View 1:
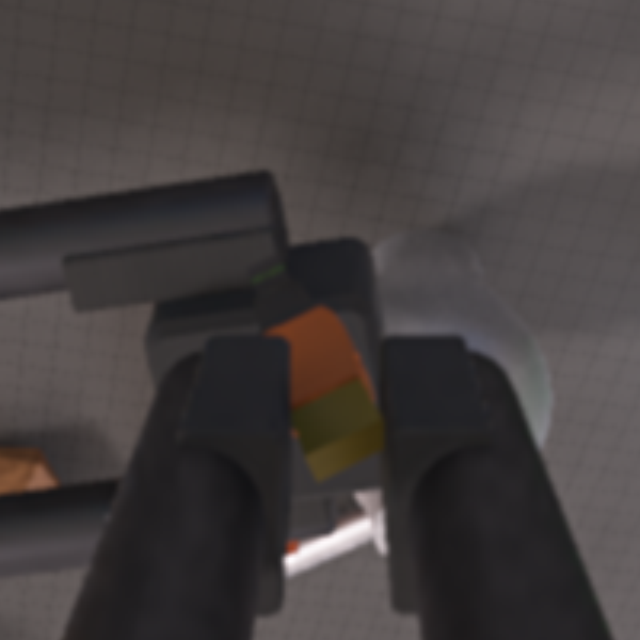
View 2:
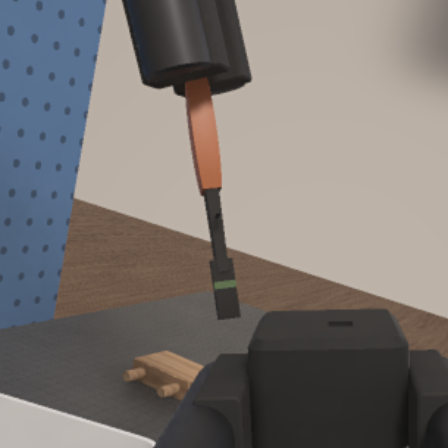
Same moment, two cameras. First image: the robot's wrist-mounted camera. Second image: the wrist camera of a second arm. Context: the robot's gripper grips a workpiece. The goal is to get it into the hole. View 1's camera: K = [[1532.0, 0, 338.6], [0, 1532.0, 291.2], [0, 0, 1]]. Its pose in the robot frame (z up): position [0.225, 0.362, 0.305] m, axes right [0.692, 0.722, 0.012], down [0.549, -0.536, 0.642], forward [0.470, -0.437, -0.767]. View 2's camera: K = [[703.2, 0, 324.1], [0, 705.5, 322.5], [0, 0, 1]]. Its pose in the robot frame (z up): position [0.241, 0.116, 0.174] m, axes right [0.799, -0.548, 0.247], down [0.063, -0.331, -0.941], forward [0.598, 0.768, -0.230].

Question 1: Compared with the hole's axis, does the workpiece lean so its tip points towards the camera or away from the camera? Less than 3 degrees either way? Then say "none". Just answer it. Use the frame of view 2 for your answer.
towards
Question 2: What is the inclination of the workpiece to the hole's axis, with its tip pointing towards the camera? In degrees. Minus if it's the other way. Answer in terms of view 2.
11
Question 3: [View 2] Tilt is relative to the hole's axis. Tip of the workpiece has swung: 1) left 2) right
2
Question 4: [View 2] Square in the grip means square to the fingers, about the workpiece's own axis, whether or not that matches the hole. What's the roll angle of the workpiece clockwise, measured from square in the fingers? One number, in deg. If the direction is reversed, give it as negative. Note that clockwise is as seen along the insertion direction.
-24
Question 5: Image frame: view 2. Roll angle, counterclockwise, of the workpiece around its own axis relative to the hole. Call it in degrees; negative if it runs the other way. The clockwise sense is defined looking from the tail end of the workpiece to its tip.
14
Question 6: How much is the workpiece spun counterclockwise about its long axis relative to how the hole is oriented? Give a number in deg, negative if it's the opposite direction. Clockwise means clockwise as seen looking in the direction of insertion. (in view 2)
14
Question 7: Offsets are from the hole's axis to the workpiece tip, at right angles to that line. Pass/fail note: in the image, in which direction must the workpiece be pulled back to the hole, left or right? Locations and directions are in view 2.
Right
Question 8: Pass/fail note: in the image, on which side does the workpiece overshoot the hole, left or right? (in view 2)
Left
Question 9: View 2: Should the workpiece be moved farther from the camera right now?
No
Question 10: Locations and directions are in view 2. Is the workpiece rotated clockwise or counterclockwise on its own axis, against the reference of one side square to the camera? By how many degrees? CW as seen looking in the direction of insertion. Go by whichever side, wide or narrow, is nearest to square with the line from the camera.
Unclear from this view: probably between 3 degrees clockwise and 30 degrees counterclockwise. A closer look or another angle would help.
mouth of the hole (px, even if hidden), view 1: (267,431)
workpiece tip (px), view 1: (268,275)
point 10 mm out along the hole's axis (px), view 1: (264,465)
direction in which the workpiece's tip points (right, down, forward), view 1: [-0.16, -0.27, 0.95]
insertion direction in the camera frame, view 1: [0.00, -0.41, 0.91]
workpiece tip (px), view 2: (229,318)
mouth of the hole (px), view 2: (340,323)
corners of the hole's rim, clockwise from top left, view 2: (328,321), (352,321), (353,326), (328,326)
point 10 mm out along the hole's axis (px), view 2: (339,280)
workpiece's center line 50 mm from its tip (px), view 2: (199,108)
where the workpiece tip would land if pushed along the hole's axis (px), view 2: (229,321)
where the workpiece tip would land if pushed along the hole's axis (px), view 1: (268,272)
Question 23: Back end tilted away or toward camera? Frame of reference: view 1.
toward
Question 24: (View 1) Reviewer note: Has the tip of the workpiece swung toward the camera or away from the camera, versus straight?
The tip has swung 10° away from the camera.
